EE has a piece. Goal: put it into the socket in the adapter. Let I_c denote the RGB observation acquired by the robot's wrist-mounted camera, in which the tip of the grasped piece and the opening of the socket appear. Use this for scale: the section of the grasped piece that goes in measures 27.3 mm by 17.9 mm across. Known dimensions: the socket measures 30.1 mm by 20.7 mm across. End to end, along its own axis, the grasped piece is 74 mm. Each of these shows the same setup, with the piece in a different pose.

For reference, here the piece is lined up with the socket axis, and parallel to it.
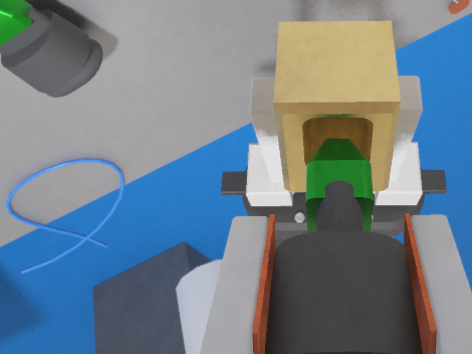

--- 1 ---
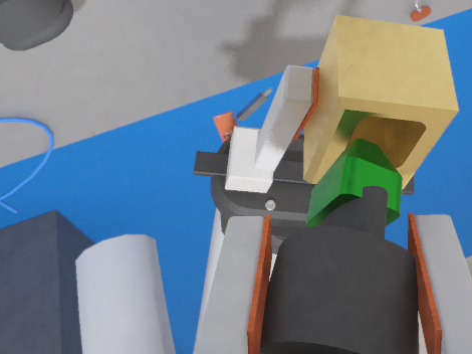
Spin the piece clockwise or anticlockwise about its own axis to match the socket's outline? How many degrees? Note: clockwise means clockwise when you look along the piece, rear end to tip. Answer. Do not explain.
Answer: anticlockwise, 12 deg

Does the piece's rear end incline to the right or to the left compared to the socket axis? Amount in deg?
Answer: left, 9 deg

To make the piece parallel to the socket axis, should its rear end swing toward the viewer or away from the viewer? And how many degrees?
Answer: away, 3 deg

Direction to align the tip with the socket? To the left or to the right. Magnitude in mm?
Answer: right, 6.6 mm

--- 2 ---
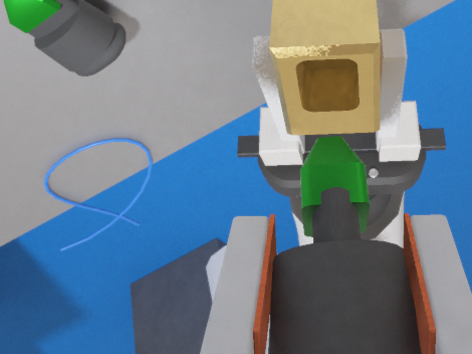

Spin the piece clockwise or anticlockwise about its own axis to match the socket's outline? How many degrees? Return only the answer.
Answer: anticlockwise, 3 deg

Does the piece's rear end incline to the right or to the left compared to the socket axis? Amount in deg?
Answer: right, 3 deg

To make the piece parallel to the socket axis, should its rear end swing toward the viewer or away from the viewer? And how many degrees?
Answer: toward, 6 deg

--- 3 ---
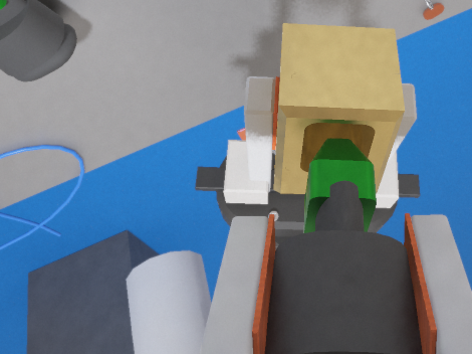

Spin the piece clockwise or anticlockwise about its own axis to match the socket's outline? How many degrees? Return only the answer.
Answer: 0 deg

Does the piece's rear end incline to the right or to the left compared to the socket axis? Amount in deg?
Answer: 0 deg

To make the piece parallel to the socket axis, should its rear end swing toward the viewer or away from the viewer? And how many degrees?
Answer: away, 1 deg

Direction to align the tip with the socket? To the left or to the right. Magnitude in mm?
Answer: left, 0.3 mm
